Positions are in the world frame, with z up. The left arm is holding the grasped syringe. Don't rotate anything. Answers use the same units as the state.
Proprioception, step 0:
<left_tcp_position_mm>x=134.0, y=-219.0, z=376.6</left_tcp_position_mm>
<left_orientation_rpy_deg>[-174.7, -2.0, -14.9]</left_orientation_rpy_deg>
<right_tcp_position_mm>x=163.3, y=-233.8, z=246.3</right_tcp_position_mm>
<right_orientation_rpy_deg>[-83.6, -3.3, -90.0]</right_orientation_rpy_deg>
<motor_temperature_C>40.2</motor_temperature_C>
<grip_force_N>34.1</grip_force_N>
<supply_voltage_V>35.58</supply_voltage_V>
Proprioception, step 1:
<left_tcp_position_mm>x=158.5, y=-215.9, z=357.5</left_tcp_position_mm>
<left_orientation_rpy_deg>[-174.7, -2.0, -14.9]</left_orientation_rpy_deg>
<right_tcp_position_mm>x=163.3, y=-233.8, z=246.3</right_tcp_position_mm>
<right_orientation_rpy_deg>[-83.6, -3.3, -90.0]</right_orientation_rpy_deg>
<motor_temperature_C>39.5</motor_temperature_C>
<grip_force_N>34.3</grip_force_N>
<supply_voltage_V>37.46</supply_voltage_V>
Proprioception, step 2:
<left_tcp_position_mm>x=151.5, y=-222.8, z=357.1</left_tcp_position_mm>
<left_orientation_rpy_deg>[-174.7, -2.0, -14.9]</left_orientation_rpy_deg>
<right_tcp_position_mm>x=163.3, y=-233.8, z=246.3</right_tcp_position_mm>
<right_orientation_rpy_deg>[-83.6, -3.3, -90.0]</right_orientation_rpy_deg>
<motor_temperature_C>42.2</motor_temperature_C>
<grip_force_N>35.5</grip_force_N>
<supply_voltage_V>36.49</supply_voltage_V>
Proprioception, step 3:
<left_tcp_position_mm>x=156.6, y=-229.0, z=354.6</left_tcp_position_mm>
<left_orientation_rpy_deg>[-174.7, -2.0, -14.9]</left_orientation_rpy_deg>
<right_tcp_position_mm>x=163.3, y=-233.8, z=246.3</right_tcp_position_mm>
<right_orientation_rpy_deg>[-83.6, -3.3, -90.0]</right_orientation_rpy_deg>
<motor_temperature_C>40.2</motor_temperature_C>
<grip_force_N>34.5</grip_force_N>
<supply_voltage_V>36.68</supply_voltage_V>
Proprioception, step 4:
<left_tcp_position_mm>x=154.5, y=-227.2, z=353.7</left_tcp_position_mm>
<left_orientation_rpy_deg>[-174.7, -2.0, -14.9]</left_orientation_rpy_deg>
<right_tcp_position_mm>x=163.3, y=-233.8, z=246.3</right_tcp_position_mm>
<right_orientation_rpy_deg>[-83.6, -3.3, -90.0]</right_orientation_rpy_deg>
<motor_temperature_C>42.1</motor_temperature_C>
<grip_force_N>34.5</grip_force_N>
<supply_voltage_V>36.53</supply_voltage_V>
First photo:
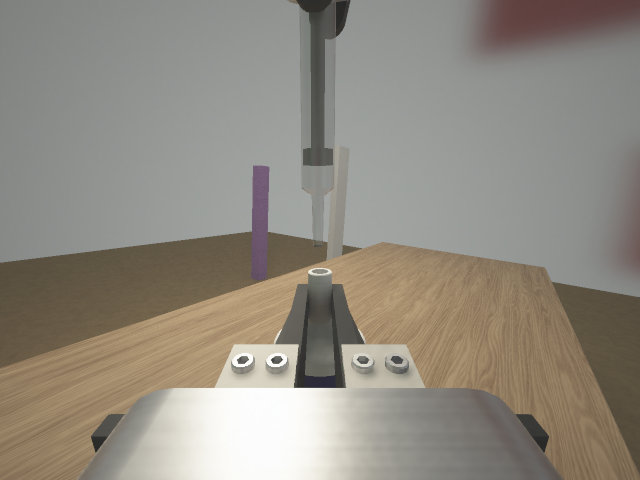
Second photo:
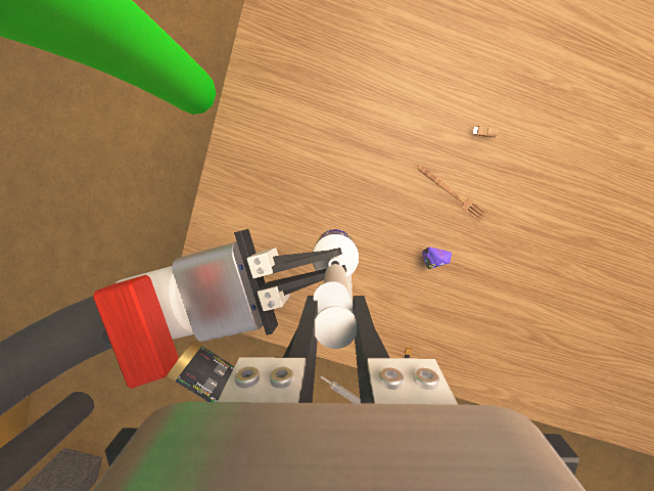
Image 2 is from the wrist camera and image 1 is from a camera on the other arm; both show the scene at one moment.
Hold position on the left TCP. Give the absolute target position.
x=154.5, y=-227.2, z=353.7
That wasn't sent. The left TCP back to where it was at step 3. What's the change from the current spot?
x=2.1, y=-1.8, z=0.9
